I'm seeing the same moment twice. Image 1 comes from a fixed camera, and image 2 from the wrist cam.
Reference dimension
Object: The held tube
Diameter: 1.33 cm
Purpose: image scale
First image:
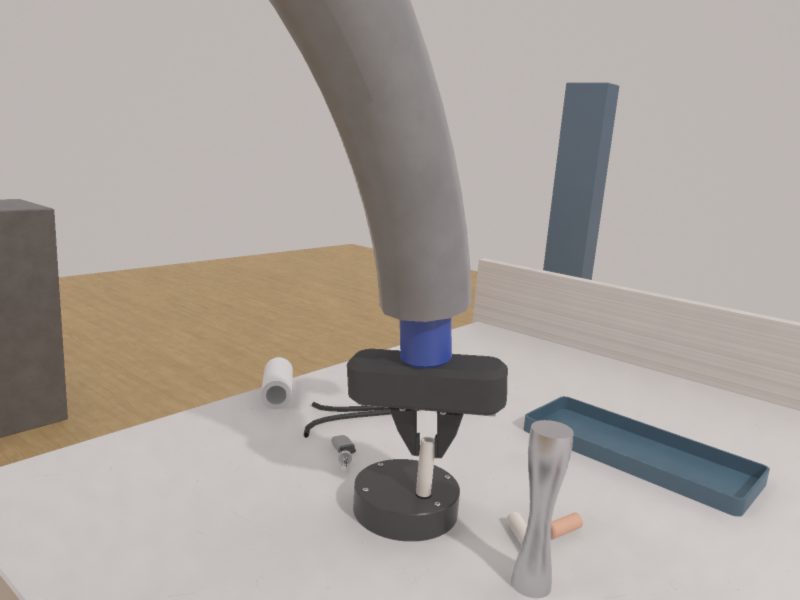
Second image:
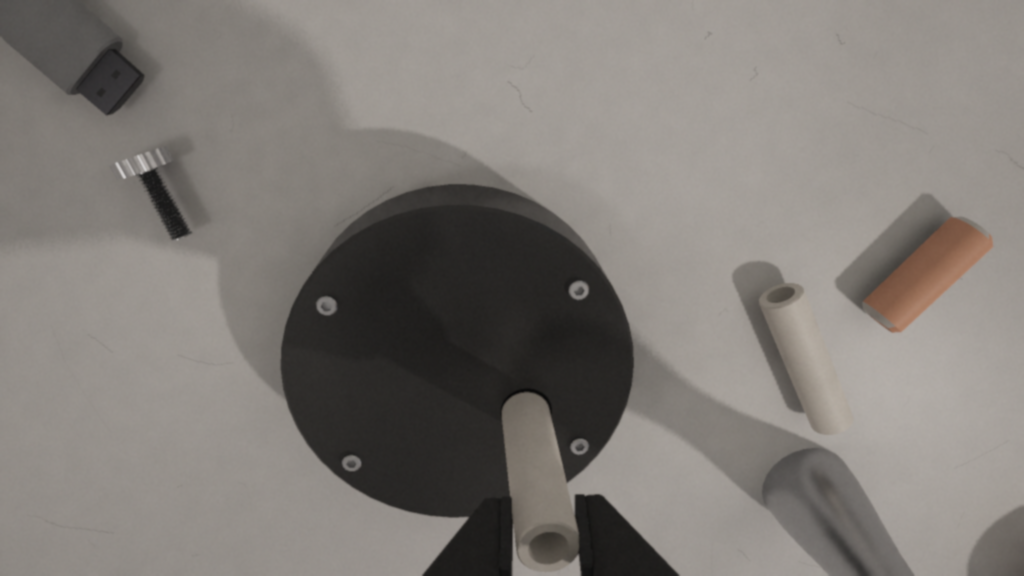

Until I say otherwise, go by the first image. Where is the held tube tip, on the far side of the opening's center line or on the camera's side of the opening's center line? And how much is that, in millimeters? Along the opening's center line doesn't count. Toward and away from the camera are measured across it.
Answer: Far side, 0.3 mm

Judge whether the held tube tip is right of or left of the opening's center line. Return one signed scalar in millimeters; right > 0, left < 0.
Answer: -0.3
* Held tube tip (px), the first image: [423, 492]
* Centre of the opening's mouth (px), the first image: [423, 494]
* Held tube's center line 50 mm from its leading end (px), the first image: [428, 441]
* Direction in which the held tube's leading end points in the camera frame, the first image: [-0.08, 0.97, 0.24]
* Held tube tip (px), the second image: [525, 413]
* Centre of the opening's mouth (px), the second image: [526, 411]
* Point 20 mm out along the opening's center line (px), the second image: [532, 453]
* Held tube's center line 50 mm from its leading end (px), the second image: [547, 544]
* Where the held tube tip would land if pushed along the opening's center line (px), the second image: [525, 410]
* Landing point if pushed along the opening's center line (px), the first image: [423, 494]
